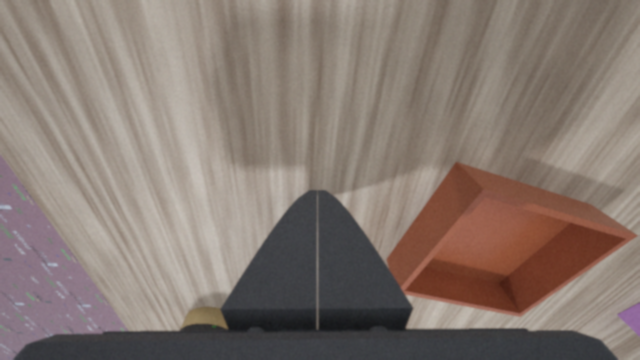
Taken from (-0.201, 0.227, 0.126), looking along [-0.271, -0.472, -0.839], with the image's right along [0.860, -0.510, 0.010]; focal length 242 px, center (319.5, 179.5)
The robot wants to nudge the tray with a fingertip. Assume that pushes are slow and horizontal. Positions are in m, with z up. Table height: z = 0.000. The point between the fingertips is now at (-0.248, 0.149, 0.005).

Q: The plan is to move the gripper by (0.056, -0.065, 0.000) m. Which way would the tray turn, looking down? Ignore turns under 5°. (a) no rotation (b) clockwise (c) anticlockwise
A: a
